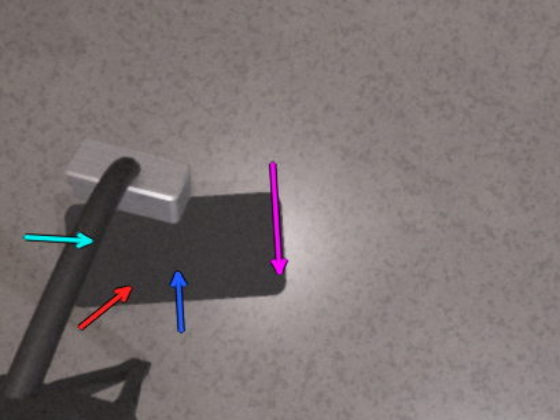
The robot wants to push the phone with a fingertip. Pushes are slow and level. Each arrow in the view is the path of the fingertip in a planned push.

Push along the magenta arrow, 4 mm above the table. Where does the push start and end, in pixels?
From (272, 164) to (279, 271)

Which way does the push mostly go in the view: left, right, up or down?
down

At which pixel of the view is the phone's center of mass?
(176, 249)

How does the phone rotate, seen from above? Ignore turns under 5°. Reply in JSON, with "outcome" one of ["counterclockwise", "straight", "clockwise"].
{"outcome": "clockwise"}
